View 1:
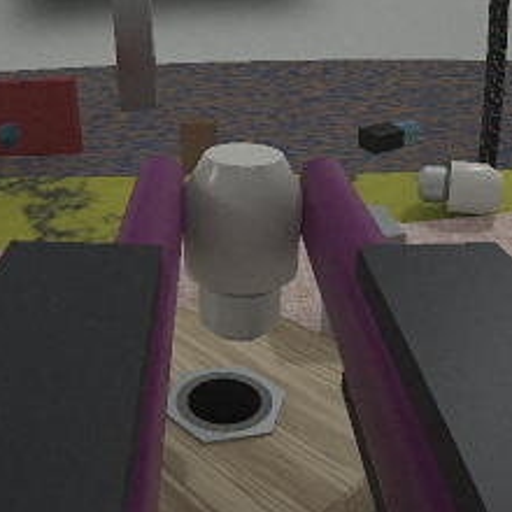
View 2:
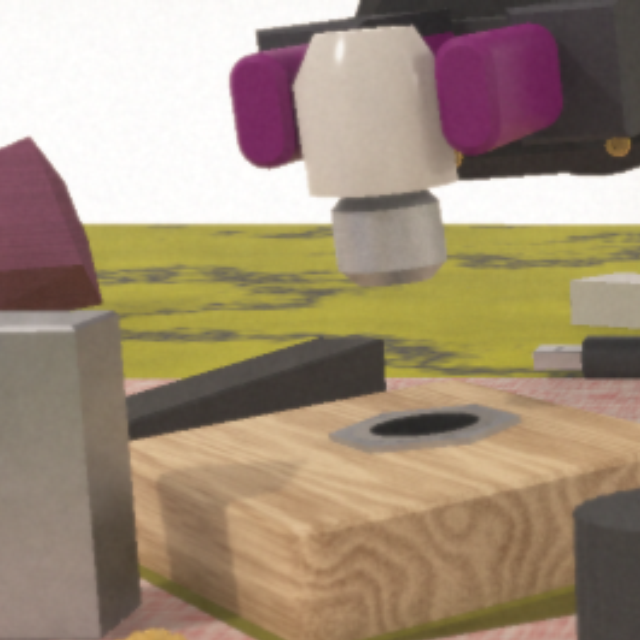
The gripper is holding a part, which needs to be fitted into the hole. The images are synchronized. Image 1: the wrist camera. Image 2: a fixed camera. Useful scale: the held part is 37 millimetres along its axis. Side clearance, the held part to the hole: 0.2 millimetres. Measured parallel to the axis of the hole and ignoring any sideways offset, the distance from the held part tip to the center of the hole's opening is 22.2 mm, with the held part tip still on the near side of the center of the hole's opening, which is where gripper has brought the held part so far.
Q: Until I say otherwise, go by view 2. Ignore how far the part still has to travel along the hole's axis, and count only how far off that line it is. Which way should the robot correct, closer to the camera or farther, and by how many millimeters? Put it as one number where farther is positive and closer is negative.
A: -3.2 mm
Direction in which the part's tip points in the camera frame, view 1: [-0.02, 0.96, 0.29]
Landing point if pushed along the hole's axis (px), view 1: (236, 407)
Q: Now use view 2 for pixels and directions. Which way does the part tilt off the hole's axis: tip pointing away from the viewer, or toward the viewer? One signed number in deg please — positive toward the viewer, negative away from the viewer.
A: 0.0
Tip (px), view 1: (238, 326)
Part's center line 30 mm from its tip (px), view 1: (243, 190)
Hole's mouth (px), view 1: (224, 400)
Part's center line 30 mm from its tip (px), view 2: (369, 80)
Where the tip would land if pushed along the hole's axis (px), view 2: (412, 421)
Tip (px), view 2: (394, 280)
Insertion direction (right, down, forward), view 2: [0.08, 0.96, 0.28]
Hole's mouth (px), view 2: (424, 424)
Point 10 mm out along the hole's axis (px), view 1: (225, 365)
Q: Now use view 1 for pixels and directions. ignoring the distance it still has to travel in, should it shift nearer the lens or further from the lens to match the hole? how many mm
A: further from the lens, 2.5 mm
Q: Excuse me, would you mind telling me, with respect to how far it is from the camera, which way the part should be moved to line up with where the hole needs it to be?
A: Farther from the camera
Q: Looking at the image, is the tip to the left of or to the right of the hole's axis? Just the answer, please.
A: Right
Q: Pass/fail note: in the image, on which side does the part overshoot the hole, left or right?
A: Right
